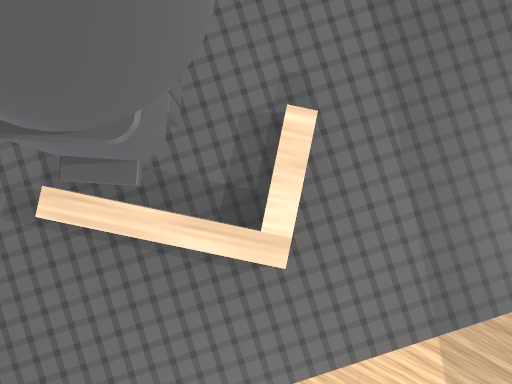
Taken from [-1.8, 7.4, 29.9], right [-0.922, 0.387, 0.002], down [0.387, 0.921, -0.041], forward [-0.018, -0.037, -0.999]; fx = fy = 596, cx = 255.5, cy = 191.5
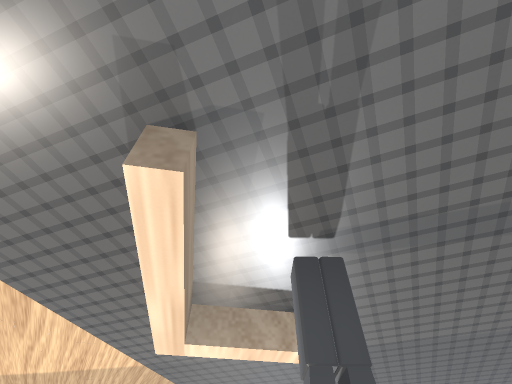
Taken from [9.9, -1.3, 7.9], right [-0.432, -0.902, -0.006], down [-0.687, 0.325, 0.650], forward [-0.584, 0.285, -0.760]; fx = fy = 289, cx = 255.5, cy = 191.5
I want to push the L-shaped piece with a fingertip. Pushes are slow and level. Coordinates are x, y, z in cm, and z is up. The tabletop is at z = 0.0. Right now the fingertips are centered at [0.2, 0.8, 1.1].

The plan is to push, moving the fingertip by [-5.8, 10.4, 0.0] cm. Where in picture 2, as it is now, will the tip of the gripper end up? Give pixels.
[183, 360]

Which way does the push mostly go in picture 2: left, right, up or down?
left

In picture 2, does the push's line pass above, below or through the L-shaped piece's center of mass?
Below it

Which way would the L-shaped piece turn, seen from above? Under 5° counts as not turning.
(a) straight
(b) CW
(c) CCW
b
